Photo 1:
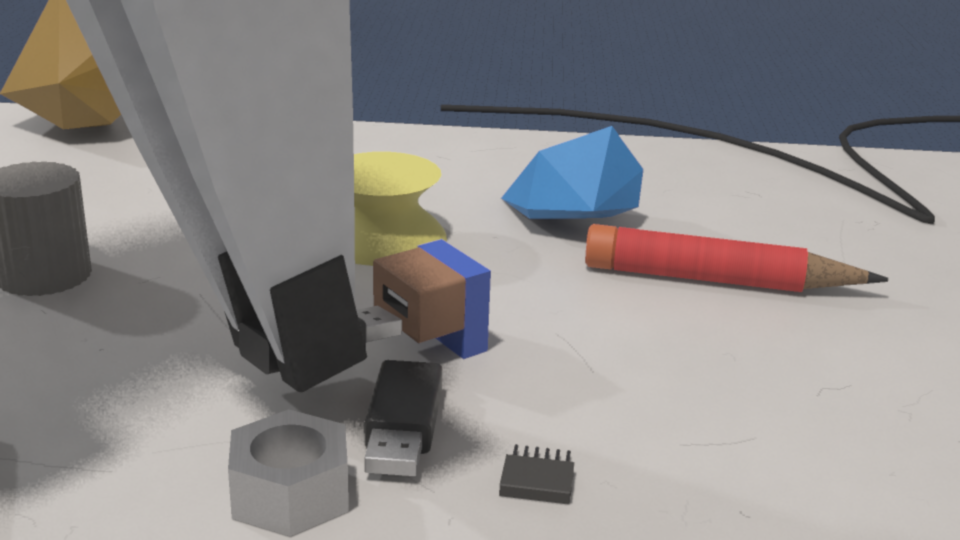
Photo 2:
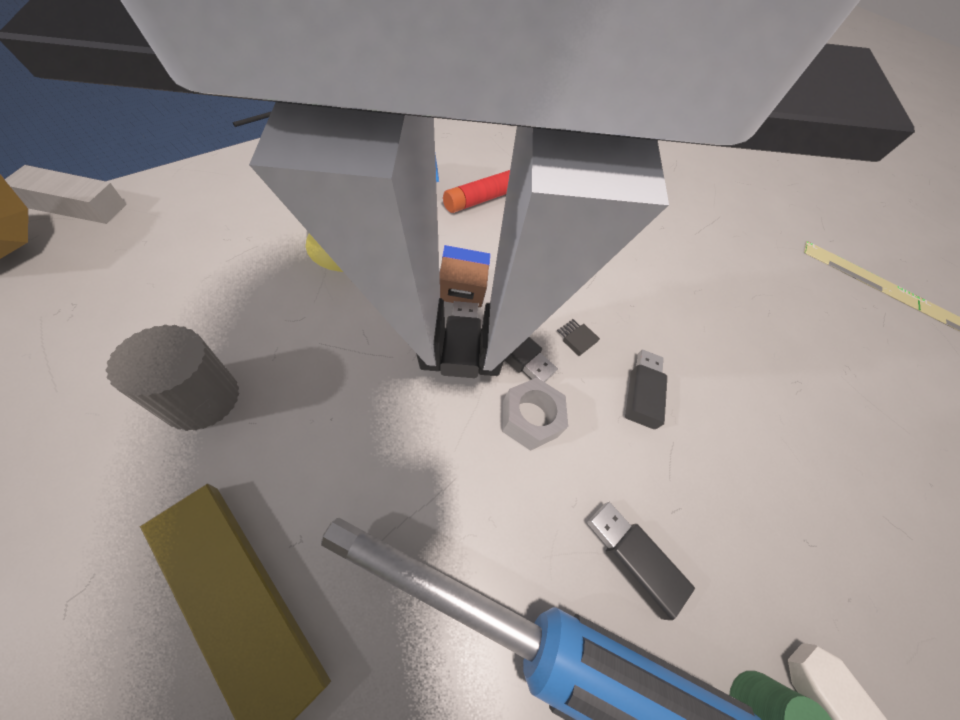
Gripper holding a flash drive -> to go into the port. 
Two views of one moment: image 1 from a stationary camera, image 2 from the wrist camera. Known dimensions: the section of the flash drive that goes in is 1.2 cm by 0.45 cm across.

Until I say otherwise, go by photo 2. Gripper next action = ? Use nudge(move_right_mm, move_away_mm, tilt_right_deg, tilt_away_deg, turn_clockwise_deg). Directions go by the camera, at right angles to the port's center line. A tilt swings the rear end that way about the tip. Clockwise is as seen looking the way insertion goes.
nudge(-3.1, -3.3, -1, 6, 6)

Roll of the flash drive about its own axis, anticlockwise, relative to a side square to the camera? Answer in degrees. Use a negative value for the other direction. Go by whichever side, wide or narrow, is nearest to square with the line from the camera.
+1
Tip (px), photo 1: (389, 320)
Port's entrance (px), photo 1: (395, 301)
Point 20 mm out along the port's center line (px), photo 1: (329, 320)
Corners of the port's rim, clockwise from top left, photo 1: (382, 283), (408, 301), (407, 319), (382, 300)
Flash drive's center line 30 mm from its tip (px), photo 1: (289, 340)
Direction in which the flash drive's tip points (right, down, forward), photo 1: [0.79, -0.15, 0.59]
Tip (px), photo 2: (465, 305)
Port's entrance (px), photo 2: (460, 294)
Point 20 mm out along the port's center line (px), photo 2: (456, 326)
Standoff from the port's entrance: 3.8 mm
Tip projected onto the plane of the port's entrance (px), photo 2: (466, 299)
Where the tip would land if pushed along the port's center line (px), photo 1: (401, 316)
